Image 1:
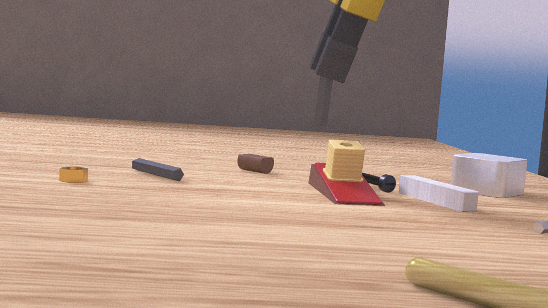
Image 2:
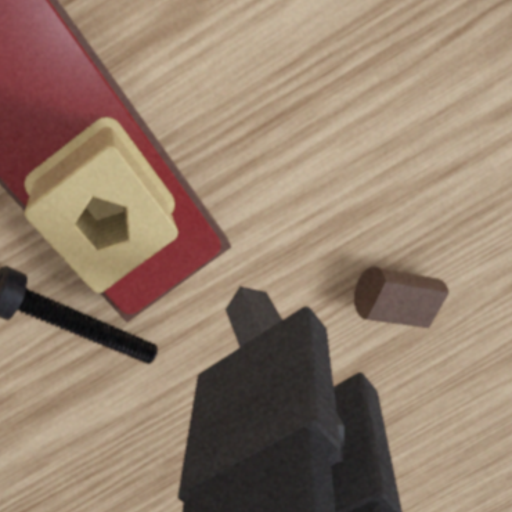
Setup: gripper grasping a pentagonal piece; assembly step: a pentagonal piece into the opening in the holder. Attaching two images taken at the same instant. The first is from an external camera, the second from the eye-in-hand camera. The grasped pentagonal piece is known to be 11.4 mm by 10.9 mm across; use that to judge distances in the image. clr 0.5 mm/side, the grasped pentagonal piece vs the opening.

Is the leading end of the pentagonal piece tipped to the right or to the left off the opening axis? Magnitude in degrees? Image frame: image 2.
right, 1°

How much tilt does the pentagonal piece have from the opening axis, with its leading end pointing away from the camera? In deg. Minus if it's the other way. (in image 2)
4

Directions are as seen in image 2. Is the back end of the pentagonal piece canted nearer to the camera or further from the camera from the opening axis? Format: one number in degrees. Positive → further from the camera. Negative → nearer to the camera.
-4

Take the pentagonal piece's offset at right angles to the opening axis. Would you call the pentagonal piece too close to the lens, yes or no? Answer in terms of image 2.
No
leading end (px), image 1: (320, 123)
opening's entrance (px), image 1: (346, 144)
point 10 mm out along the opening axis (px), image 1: (348, 132)
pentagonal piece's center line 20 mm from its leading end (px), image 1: (323, 101)
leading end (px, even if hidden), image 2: (247, 305)
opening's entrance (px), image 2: (104, 224)
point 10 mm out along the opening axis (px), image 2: (104, 237)
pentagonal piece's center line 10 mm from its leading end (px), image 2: (254, 320)
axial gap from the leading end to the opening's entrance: 7.1 mm
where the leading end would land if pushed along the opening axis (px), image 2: (242, 295)
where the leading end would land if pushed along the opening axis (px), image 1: (319, 131)
